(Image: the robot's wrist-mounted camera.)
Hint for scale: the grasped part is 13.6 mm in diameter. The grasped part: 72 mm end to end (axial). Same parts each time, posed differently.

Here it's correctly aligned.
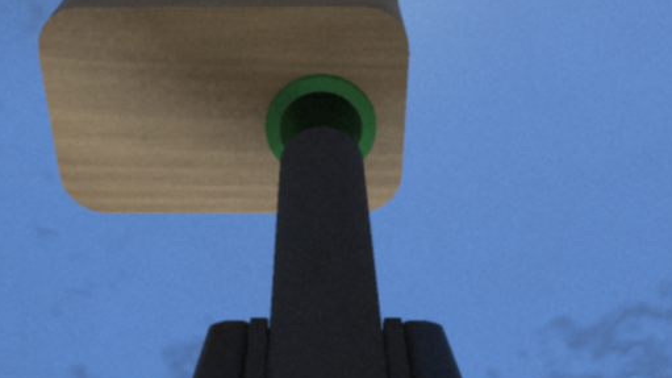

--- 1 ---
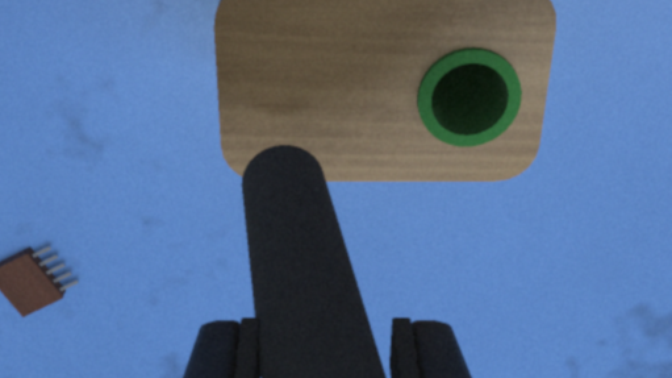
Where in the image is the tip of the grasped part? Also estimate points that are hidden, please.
(282, 180)
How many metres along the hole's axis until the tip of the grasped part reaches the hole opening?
0.026 m

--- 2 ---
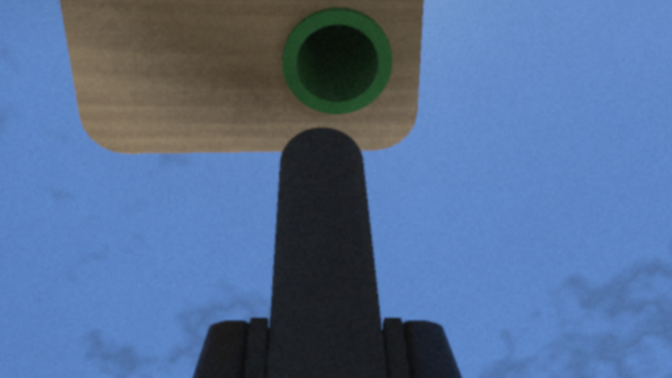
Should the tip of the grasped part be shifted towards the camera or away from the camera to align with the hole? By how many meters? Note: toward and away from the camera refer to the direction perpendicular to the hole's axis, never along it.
Towards, 0.009 m
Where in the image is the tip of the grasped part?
(321, 162)
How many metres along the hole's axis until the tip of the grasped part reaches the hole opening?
0.019 m

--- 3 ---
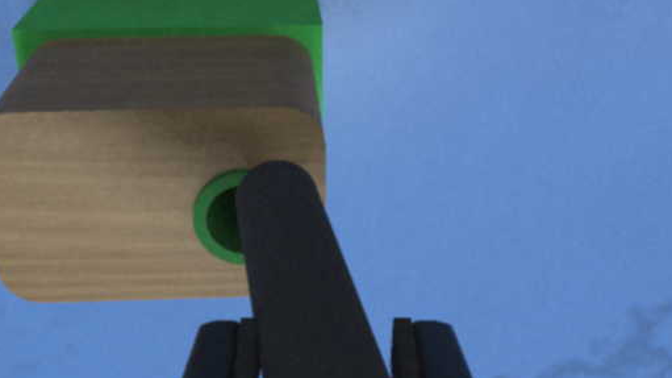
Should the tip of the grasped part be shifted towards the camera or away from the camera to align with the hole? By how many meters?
Away, 0.011 m
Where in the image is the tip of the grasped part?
(276, 196)
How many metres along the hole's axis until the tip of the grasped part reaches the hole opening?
0.012 m
